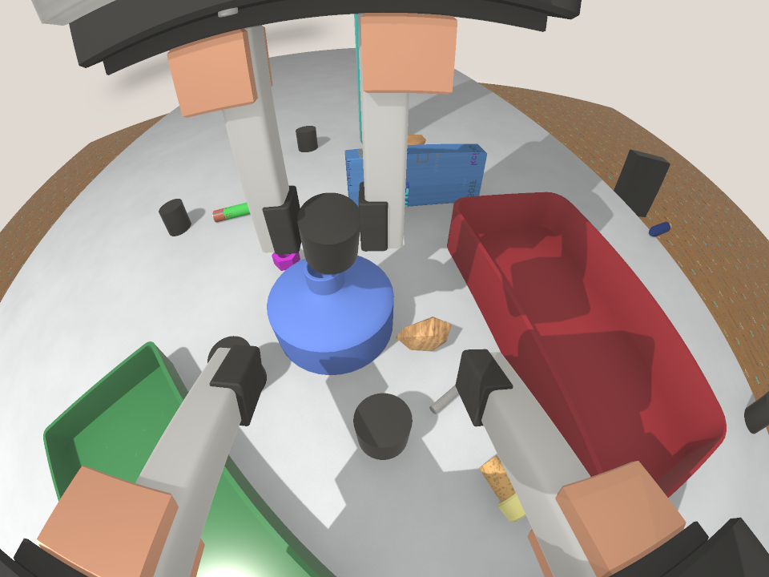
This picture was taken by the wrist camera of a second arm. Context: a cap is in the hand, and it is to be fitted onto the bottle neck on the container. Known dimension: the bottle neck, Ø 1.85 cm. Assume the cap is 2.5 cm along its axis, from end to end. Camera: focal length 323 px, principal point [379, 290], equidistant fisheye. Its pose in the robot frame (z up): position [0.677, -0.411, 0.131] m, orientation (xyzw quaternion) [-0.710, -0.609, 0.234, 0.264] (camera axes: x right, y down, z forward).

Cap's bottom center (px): [331, 250]
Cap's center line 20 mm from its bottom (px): [329, 224]
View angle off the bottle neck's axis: 47 degrees
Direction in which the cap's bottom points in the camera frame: [-0.10, 0.38, 0.92]
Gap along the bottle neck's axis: 12.3 mm
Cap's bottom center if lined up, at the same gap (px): [319, 245]
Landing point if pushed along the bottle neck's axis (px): [334, 270]
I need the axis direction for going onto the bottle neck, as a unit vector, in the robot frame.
[0.00, 0.00, -1.00]
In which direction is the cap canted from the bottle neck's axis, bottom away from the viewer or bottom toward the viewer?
Away
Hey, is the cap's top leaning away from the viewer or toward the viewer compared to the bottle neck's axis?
Toward
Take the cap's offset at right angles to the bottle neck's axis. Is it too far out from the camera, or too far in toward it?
Too far in toward the camera, 4.4 mm.
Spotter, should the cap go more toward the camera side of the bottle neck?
No
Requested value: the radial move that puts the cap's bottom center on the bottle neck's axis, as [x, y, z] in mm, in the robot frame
[-4.0, -4.9, 0.0]
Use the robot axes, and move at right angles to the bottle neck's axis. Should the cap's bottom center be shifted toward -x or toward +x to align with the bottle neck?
-x
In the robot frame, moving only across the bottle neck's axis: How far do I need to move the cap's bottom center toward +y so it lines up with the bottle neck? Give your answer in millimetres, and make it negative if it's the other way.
-4.9
